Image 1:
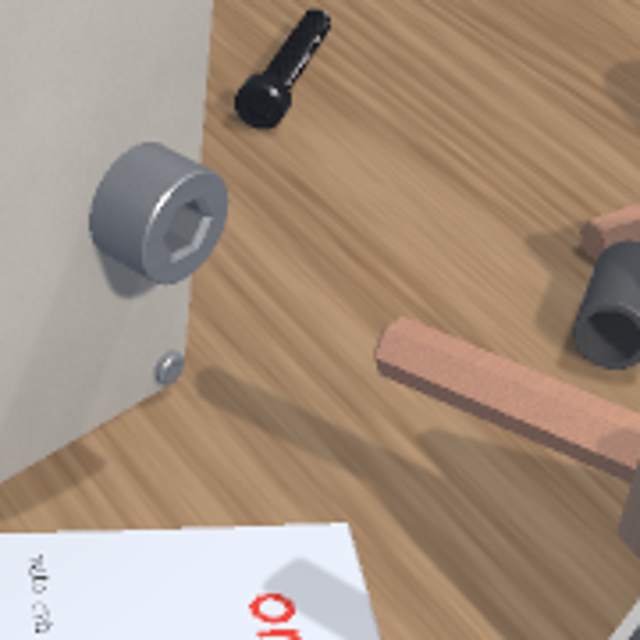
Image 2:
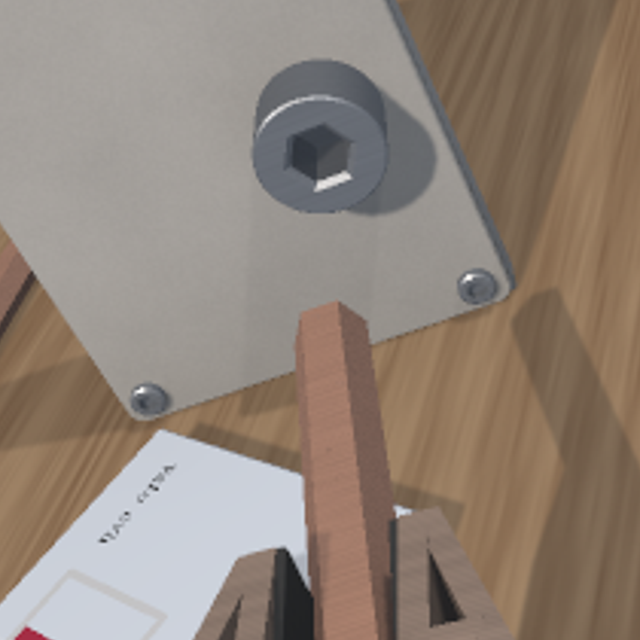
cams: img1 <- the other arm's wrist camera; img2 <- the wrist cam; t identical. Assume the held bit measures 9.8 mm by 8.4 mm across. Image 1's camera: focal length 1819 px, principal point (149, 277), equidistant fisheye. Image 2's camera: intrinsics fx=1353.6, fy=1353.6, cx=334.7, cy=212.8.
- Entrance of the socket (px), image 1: (187, 229)
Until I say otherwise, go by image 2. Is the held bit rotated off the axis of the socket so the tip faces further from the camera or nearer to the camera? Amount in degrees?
Further, 5 deg
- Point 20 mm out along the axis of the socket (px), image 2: (319, 229)
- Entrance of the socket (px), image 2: (320, 157)
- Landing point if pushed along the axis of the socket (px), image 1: (191, 234)
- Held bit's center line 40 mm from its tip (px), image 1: (616, 441)
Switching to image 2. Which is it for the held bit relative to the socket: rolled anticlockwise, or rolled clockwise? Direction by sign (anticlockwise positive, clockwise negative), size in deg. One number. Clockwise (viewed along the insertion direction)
-4
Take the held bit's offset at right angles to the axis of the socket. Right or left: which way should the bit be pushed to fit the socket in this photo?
It should be pushed to the left.
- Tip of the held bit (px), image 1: (387, 344)
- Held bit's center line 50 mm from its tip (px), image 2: (360, 616)
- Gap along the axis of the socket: 41.7 mm
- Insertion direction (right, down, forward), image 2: [0.00, -0.54, 0.84]
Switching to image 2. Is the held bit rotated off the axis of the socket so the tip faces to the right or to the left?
Left
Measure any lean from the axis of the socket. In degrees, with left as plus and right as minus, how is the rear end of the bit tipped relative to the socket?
-3°
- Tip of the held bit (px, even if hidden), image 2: (330, 330)
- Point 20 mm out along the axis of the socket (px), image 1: (279, 279)
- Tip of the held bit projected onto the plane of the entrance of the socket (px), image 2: (330, 163)
